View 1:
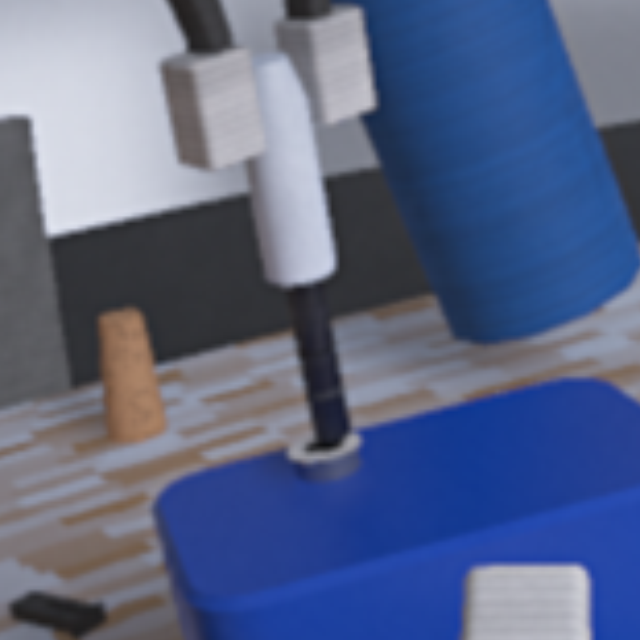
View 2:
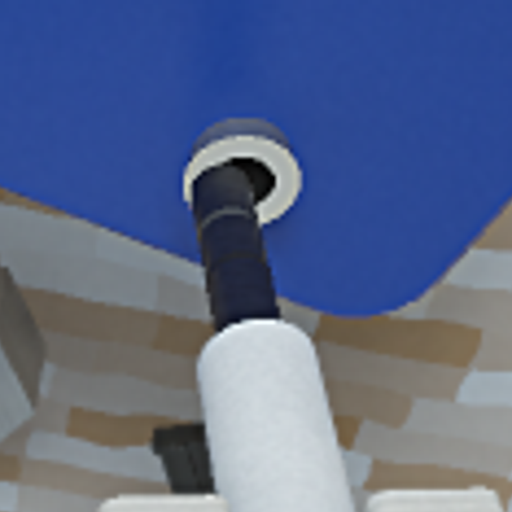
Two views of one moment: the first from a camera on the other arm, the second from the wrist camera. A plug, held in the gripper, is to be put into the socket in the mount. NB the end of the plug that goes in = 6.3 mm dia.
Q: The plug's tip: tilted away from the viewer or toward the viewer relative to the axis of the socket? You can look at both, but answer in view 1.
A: away
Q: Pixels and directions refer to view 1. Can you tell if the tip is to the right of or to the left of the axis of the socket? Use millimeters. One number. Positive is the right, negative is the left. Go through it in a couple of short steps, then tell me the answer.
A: Tip at (334, 438), socket at (324, 446)
Gap along the axis ≈ 0.4 mm
Pushed straight in, it lands at (334, 441)
Its miss has a component of 11.4 px to the right
Scale that way ≈ 6.16 px/mm
Offset = 11.4 / 6.16 = 1.9 mm
Answer: 1.9
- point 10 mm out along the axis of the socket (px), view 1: (312, 388)
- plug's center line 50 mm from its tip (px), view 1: (278, 148)
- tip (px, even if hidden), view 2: (219, 185)
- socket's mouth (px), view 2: (241, 182)
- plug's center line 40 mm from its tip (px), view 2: (271, 440)
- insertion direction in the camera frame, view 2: [0.08, -0.74, 0.67]
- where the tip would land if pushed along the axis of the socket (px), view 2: (219, 182)
